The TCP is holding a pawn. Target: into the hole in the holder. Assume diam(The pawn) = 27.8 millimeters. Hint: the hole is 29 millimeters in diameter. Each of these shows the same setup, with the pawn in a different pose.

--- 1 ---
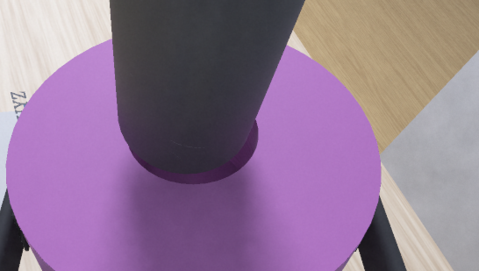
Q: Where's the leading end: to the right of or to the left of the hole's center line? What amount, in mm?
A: left, 1.7 mm
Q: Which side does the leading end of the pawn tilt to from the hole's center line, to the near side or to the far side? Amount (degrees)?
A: far side, 12°
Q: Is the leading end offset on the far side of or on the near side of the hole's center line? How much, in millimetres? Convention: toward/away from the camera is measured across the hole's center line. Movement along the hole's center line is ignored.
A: near side, 1.4 mm
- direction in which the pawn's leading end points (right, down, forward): [-0.03, 0.35, 0.94]

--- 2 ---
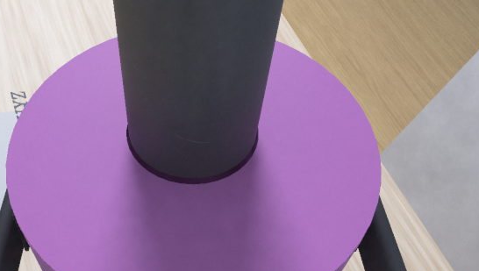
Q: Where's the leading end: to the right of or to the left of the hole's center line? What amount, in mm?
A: 0.0 mm
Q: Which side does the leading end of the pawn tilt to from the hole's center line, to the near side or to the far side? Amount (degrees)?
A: 0°
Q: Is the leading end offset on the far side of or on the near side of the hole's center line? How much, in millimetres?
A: 0.0 mm
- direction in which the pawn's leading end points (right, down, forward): [0.04, 0.53, 0.85]

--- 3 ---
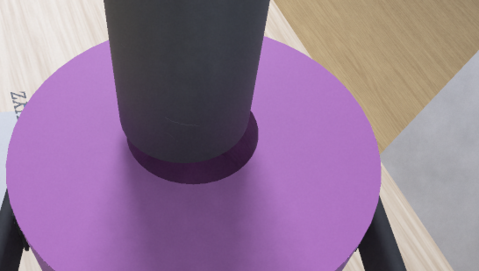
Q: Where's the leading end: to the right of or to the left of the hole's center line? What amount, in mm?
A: left, 1.9 mm
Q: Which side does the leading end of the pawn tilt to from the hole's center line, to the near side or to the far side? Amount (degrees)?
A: 0°
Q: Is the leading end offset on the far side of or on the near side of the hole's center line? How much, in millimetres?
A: far side, 1.6 mm
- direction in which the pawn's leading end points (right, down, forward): [0.04, 0.53, 0.85]

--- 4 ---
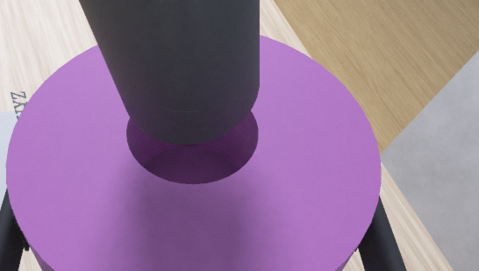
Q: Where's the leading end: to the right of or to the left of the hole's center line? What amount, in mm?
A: left, 0.7 mm
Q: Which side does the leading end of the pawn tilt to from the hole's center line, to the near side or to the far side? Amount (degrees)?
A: far side, 10°
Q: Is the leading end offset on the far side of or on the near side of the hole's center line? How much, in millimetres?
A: far side, 2.0 mm
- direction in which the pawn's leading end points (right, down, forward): [0.19, 0.38, 0.91]

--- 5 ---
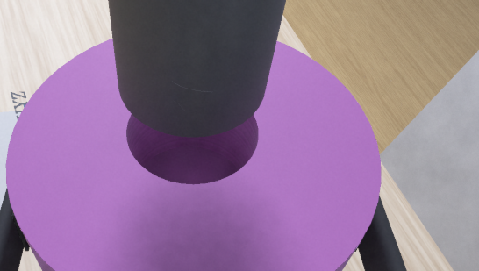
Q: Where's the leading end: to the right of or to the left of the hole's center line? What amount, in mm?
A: left, 0.5 mm
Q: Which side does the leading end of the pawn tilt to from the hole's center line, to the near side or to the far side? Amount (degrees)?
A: far side, 1°
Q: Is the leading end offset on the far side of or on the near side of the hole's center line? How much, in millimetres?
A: near side, 2.5 mm
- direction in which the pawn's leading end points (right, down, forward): [0.03, 0.51, 0.86]

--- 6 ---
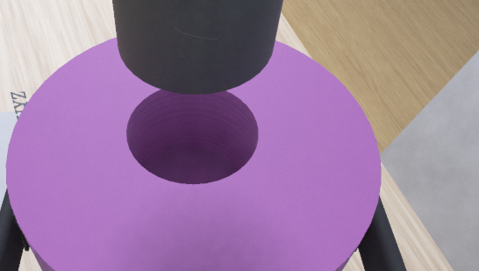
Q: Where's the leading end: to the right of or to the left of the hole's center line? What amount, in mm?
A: left, 0.1 mm
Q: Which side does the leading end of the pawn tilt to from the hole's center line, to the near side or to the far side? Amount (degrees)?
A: 0°
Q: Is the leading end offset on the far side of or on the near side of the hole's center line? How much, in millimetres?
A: near side, 0.2 mm
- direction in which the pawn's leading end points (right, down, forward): [0.04, 0.53, 0.85]

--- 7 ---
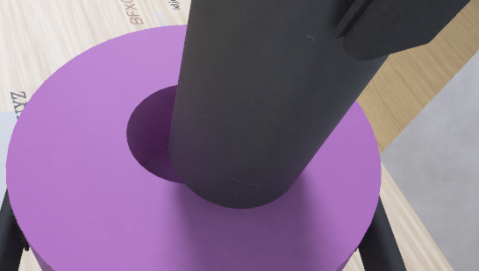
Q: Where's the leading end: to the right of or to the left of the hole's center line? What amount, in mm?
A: right, 9.5 mm
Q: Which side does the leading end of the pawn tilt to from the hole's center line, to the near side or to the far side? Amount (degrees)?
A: far side, 10°
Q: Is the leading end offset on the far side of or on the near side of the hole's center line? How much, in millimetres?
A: near side, 6.2 mm
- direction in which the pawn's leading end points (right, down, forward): [-0.05, 0.37, 0.93]

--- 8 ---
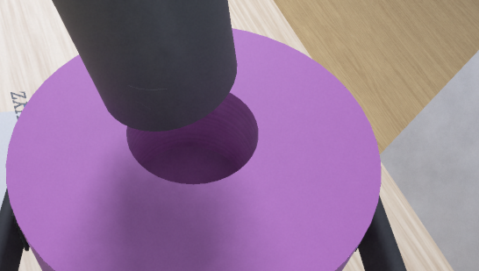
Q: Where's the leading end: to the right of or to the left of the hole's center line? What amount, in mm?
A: left, 5.2 mm
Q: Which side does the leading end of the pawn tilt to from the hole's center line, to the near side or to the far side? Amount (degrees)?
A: far side, 4°
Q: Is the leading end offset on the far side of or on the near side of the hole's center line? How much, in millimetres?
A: far side, 2.5 mm
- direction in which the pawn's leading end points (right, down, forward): [0.25, 0.47, 0.85]
